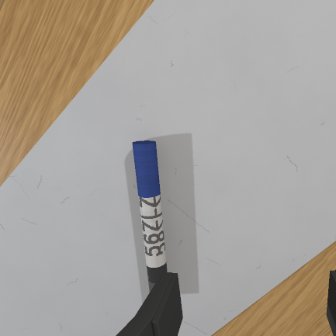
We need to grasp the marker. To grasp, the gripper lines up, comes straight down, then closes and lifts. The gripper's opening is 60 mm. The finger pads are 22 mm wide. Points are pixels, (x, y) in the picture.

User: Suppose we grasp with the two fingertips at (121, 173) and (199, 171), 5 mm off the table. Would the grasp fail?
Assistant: No
